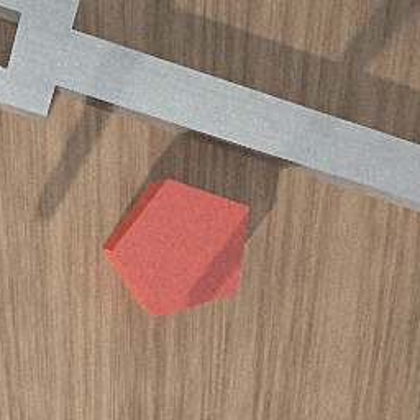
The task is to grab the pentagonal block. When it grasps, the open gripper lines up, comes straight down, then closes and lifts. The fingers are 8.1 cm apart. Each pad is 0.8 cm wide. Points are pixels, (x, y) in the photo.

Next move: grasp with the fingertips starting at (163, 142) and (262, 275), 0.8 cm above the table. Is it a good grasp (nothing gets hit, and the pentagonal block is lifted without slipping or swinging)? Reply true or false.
false
